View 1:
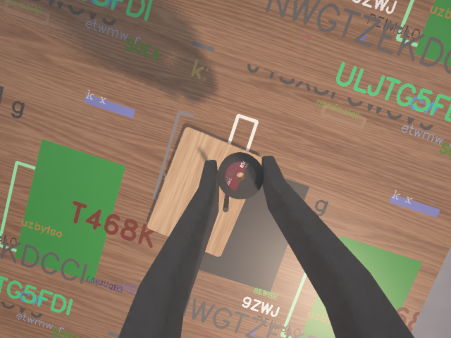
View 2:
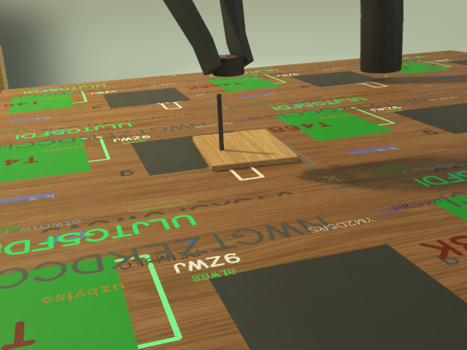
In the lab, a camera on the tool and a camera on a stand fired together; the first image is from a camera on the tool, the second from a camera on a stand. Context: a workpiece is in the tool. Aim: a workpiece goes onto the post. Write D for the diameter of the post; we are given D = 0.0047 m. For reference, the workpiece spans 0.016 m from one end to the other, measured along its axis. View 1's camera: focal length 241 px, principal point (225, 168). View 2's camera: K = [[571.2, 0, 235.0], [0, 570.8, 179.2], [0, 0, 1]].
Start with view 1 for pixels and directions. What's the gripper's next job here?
Shift the workpiece 10 mm left and 33 mm toward the bottom of the picture. Then slide it straight on.
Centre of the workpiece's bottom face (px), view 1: (239, 173)
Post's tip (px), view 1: (225, 209)
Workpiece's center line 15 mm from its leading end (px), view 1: (240, 176)
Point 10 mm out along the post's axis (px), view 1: (225, 213)
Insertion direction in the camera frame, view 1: [0.03, -0.12, 0.99]
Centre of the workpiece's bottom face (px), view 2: (228, 74)
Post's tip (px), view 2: (218, 94)
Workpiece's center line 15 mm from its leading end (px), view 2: (227, 57)
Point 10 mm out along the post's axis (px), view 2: (218, 83)
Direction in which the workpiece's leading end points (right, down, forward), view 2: [0.04, 0.94, 0.32]
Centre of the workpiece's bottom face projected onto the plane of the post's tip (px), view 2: (229, 100)
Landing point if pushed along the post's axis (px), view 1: (238, 169)
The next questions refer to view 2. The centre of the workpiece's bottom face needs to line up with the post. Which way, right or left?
Left
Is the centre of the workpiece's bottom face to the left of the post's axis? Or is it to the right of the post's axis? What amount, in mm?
Right, 10 mm
